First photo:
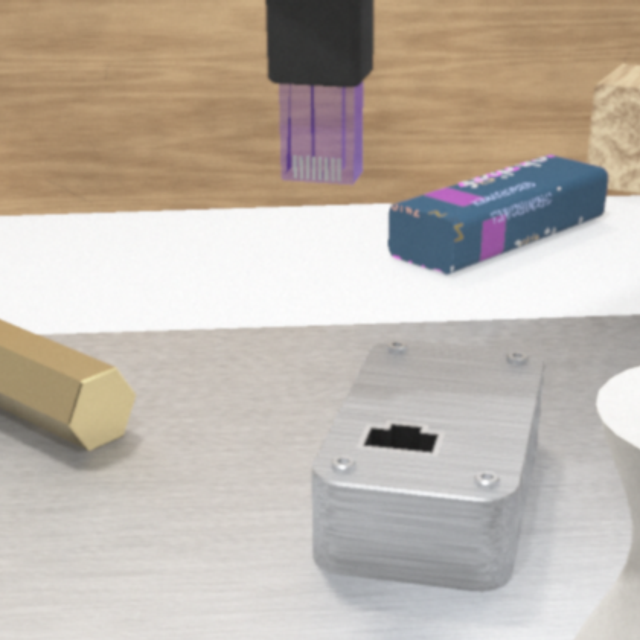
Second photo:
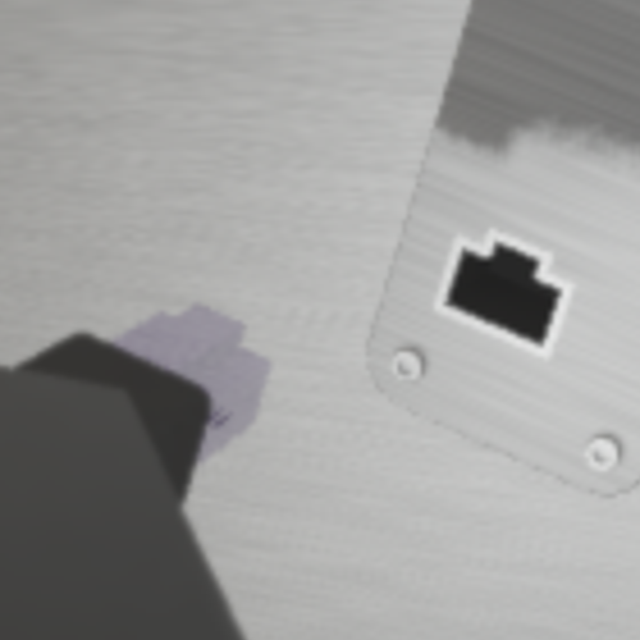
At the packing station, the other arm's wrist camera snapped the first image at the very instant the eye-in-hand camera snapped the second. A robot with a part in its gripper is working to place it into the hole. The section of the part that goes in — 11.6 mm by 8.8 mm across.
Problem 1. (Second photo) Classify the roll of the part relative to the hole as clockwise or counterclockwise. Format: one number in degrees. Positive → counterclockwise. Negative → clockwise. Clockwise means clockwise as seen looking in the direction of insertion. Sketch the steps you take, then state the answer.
Across its leading end, its midline runs from [154, 341] to [264, 391]
Matched to the hole, that would run from [154, 341] to [264, 391]
So it's rolled about 0°
Answer: 0

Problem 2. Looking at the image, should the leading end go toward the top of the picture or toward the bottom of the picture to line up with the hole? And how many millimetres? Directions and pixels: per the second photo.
down, 3.7 mm

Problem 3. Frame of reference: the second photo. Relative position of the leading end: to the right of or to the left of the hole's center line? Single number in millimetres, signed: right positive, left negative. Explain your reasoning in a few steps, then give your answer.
Leading end at [209, 366], hole at [503, 297]
Gap along the axis ≈ 44.9 mm
Pushed straight in, it lands at [390, 246]
Its miss has a component of 116.2 px left
Scale that way ≈ 8.63 px/mm
Offset = 116.2 / 8.63 = 13.5 mm
Answer: -13.5
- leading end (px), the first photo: [322, 177]
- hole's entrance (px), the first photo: [401, 440]
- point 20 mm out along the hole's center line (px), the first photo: [404, 333]
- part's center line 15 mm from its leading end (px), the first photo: [321, 77]
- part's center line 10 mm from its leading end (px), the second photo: [157, 400]
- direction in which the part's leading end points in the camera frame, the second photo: [0.50, -0.28, 0.82]
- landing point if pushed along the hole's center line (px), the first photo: [323, 431]
